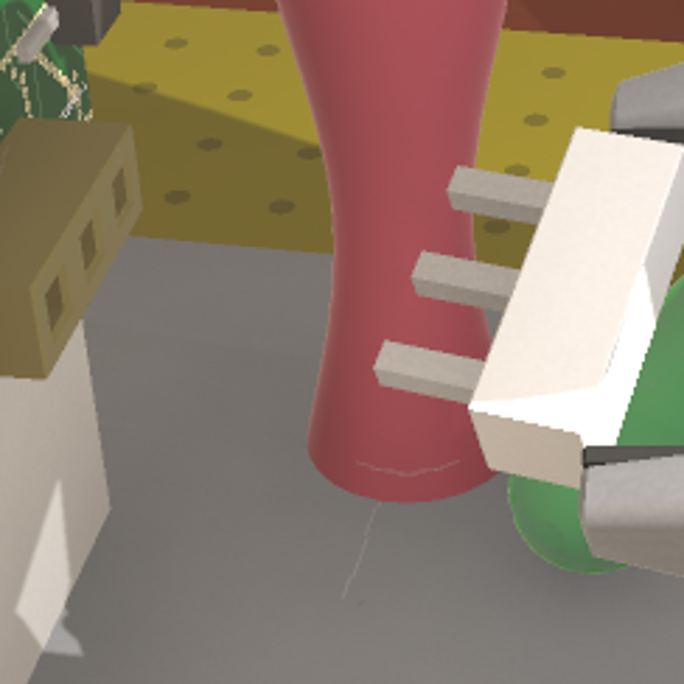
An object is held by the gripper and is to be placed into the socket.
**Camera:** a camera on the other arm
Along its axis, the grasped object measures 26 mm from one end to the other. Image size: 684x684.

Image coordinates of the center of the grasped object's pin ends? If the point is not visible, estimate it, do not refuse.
[419, 272]

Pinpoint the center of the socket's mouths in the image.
[92, 246]

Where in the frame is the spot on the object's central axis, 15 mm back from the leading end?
[546, 298]

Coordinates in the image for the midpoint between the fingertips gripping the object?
[599, 307]

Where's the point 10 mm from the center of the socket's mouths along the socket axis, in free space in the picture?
[177, 252]

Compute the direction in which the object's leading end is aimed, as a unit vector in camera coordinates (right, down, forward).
[-0.93, -0.19, 0.32]

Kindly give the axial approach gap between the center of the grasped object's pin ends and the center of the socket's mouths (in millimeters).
38.1

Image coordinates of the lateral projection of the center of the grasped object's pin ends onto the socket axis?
[420, 270]

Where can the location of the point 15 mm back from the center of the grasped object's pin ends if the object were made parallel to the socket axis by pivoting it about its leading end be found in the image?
[552, 282]

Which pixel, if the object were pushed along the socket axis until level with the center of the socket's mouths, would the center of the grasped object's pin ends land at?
[91, 248]

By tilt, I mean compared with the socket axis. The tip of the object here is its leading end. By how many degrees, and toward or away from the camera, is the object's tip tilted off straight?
10.3 degrees, away from the camera.

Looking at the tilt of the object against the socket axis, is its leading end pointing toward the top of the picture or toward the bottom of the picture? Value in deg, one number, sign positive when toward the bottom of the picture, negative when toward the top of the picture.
-6.5

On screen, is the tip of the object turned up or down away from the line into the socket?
up

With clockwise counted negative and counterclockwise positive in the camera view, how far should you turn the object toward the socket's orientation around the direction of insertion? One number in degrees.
-24.5°

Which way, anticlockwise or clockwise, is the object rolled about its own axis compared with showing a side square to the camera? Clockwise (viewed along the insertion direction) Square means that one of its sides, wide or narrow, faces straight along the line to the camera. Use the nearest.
clockwise
